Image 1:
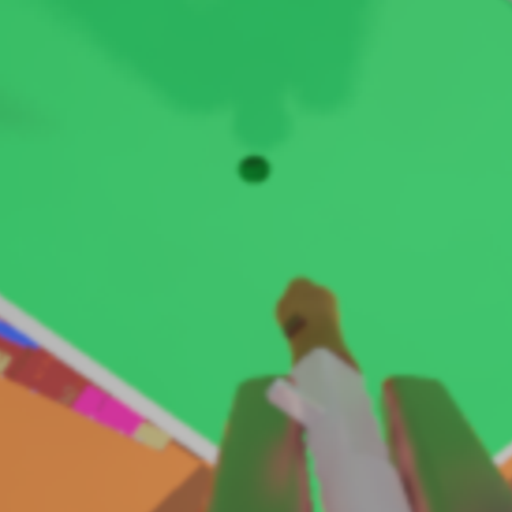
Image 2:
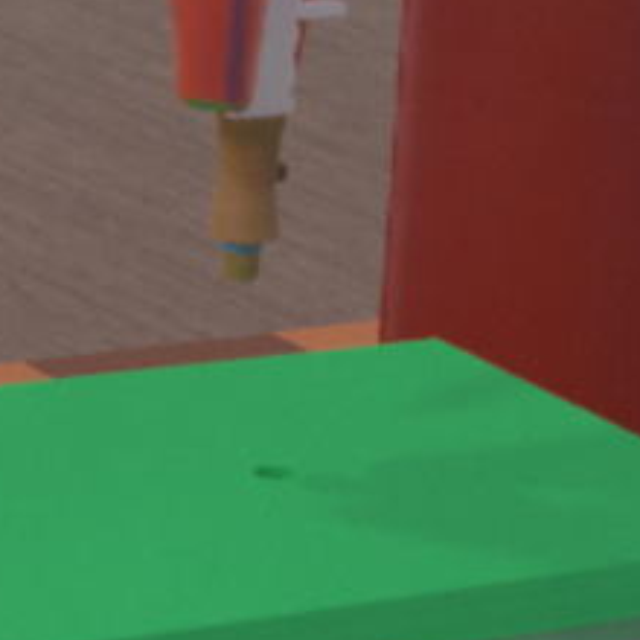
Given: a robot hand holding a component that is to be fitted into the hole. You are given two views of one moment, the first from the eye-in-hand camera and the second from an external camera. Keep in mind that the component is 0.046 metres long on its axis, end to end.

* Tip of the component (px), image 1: (300, 287)
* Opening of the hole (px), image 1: (254, 169)
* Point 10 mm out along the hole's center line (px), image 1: (259, 209)
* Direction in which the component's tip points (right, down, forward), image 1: [-0.06, -0.43, 0.90]
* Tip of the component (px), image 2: (240, 276)
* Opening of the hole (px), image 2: (274, 472)
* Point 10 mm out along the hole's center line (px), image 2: (281, 378)
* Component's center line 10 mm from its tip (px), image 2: (246, 180)
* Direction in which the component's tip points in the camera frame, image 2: [-0.09, 0.93, 0.36]
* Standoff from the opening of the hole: 21.0 mm
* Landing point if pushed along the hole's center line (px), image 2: (225, 477)
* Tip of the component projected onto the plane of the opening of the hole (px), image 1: (284, 196)

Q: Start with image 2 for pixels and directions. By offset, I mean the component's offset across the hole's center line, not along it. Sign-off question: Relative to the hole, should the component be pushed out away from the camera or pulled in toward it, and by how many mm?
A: Out away from the camera, 2.7 mm

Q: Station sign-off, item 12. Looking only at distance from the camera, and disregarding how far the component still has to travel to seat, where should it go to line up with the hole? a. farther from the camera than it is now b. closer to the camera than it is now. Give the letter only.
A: a
